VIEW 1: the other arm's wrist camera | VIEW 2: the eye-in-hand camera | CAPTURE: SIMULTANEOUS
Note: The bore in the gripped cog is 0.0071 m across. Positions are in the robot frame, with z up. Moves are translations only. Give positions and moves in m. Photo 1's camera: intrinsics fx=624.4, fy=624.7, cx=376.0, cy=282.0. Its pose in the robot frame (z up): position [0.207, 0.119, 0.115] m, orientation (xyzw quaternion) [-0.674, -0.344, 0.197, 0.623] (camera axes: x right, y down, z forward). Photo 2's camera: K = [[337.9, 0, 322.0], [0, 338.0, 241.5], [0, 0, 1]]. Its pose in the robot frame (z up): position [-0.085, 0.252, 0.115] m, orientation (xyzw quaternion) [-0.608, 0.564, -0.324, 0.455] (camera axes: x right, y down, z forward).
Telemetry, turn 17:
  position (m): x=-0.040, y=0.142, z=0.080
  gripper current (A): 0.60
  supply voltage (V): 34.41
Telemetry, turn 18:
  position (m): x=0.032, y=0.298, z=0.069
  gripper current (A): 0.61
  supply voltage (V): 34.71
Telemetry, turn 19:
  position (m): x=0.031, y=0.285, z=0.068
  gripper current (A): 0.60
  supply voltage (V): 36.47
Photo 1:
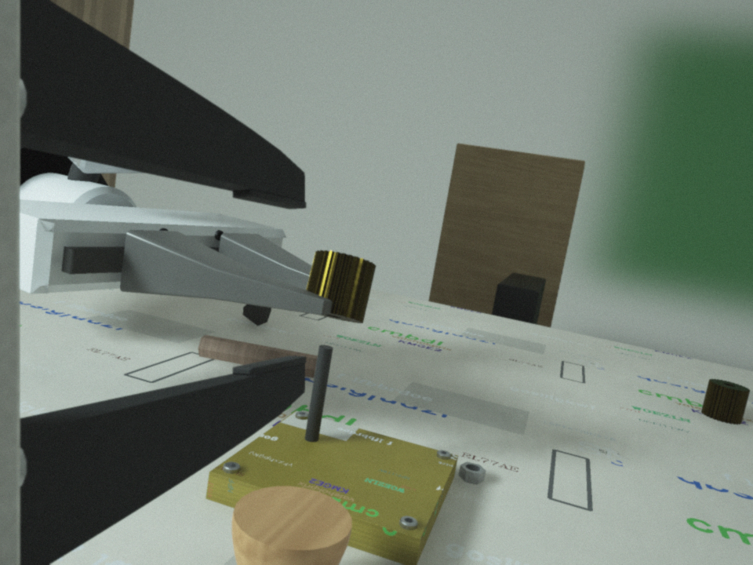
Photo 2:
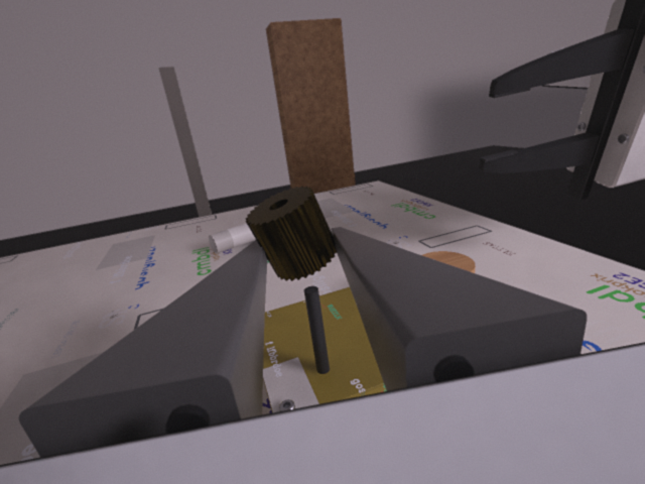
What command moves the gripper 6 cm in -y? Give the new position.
x=0.031, y=0.225, z=0.068

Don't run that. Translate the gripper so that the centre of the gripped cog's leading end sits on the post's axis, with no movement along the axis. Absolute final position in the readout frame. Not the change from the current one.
x=0.030, y=0.285, z=0.068

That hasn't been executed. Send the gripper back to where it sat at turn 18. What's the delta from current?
x=0.001, y=0.013, z=0.001
